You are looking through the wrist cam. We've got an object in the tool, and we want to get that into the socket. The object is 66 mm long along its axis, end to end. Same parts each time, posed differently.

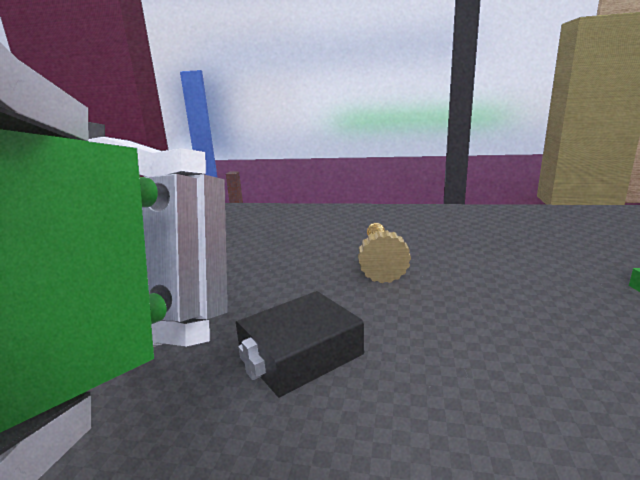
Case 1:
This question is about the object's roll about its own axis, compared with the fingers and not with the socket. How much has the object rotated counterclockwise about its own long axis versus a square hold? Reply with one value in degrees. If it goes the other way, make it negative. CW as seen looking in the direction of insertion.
0
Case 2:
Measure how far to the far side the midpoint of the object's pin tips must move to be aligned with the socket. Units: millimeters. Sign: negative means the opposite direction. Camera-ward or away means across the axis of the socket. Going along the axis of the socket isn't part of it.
8.8
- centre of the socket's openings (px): [158, 248]

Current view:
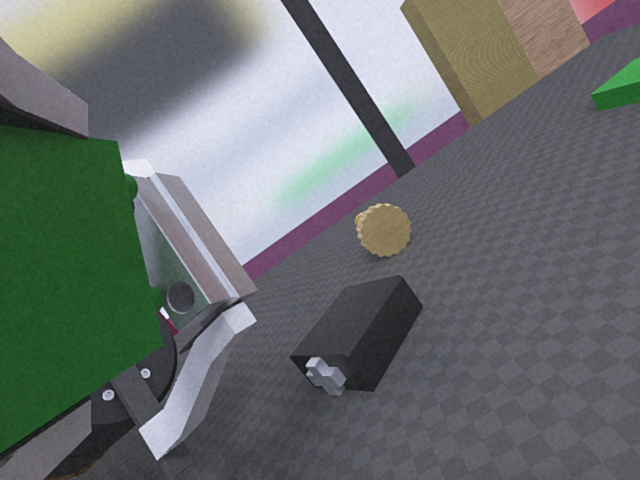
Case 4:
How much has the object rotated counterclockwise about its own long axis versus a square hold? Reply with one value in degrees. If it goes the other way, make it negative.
8
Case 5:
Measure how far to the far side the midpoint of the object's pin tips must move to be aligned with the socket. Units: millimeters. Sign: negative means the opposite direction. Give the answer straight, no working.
-1.5
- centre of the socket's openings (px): [150, 251]
